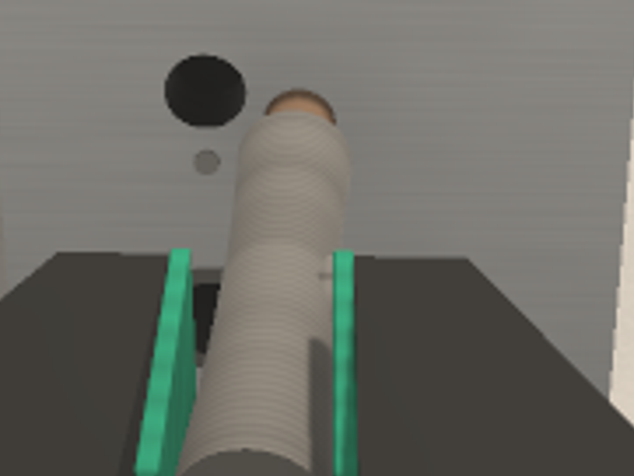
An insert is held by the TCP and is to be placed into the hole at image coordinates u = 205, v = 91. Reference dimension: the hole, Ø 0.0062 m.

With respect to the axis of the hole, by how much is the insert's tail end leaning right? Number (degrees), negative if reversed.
-2
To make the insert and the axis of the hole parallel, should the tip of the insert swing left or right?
left
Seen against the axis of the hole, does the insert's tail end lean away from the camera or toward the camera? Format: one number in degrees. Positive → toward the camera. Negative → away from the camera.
0
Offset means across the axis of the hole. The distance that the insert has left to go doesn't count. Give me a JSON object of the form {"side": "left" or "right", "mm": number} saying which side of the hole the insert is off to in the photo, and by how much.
{"side": "right", "mm": 7}
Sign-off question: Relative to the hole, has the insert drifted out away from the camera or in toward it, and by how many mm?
Out away from the camera, 1 mm
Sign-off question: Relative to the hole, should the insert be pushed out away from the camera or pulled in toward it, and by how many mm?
In toward the camera, 1 mm
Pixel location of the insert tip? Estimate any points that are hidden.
(299, 119)
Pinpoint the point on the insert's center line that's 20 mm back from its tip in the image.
(280, 278)
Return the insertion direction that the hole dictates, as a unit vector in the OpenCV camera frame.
[0.03, -0.33, 0.94]
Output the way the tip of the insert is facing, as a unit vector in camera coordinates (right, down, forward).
[0.07, -0.33, 0.94]
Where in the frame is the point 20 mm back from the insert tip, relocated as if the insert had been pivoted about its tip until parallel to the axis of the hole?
(293, 278)
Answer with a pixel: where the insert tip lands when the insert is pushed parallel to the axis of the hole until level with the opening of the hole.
(299, 118)
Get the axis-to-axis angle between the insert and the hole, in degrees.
2
